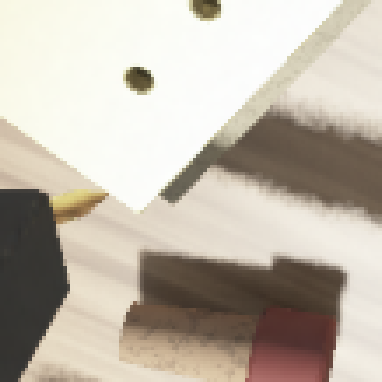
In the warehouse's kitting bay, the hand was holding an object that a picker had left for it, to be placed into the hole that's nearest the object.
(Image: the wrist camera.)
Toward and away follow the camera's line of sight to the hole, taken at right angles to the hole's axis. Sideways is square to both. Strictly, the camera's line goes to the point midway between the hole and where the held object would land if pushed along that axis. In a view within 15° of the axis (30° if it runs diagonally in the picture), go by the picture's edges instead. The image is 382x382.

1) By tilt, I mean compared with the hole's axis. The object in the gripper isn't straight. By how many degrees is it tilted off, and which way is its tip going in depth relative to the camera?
5°, tip away from the camera

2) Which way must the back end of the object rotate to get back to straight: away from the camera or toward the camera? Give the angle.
Away from the camera, 5°

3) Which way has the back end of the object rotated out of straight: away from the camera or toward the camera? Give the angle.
Toward the camera, 5°

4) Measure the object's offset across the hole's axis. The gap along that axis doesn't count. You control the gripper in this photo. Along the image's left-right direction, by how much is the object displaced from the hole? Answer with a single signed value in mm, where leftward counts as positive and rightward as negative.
-4 mm

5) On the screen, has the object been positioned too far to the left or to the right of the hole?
It has been positioned too far to the right.

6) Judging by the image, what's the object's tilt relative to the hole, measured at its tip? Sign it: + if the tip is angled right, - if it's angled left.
25°

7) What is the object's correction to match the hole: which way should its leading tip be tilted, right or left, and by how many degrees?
Left, 25 degrees

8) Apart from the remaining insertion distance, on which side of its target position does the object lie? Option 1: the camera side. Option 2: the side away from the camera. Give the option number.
2

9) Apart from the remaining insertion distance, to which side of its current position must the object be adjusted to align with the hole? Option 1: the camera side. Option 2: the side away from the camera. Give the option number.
1
